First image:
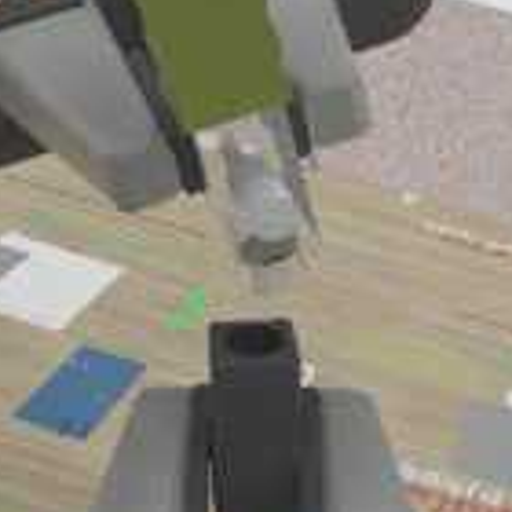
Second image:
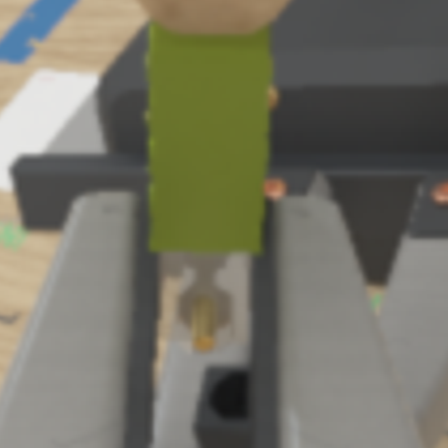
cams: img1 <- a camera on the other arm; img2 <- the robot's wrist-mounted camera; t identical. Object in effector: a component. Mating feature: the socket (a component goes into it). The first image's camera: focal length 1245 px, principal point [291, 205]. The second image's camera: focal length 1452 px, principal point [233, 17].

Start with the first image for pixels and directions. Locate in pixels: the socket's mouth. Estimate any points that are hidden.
[253, 340]

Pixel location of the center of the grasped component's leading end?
[278, 282]

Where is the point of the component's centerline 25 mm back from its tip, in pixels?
[212, 52]

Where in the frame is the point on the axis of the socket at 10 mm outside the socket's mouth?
[253, 255]

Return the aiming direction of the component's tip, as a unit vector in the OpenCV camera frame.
[0.24, 0.88, 0.41]

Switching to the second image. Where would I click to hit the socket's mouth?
[238, 395]

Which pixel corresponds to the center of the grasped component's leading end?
[204, 333]

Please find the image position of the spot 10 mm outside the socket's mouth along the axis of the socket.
[218, 333]

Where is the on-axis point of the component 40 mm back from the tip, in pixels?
[210, 45]

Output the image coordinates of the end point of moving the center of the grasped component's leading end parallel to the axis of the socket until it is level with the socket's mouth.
[219, 380]

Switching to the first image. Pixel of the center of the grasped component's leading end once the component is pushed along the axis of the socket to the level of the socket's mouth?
[278, 348]

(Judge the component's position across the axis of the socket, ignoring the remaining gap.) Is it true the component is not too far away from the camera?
Yes

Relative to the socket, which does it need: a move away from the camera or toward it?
away

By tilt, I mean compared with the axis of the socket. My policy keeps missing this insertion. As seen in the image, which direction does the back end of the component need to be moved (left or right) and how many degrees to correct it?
Right, 14 degrees
